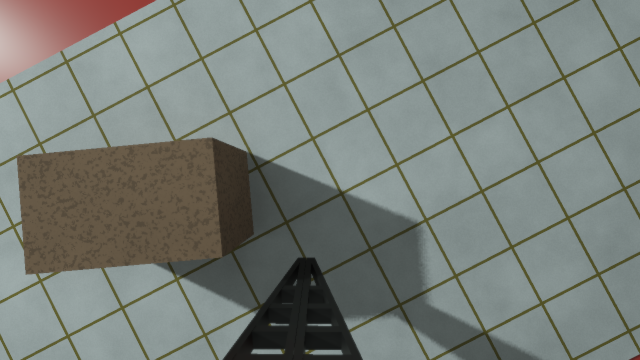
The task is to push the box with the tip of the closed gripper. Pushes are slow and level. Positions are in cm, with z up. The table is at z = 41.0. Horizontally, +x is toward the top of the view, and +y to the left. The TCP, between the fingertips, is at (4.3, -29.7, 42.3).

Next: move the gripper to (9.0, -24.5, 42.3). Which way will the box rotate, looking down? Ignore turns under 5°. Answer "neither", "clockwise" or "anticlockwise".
anticlockwise

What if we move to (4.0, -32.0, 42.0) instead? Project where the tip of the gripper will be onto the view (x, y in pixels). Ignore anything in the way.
(347, 266)

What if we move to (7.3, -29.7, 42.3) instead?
(306, 208)
